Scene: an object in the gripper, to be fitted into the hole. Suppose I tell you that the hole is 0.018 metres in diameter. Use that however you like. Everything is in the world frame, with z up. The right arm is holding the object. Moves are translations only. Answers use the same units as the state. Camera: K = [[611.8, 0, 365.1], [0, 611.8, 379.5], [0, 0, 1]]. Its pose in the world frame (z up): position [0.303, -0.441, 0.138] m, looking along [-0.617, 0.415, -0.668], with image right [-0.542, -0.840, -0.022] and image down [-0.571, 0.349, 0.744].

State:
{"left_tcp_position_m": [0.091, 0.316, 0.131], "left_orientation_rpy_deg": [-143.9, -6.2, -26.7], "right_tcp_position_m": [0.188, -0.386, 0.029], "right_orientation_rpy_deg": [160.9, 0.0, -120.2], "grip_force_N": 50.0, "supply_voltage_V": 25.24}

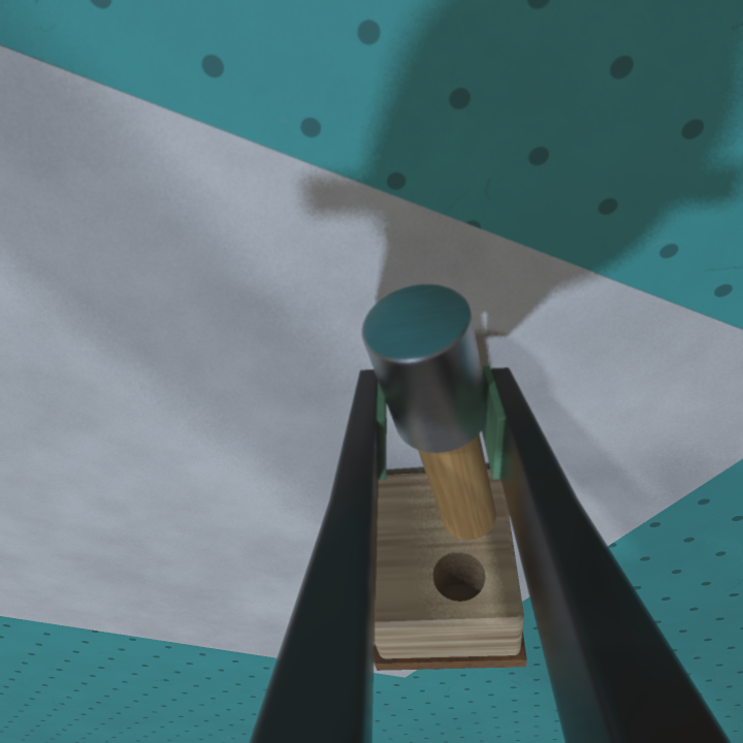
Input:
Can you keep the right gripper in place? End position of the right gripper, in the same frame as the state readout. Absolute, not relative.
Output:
[0.188, -0.386, 0.029]
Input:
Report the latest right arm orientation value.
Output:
[160.9, 0.0, -120.2]
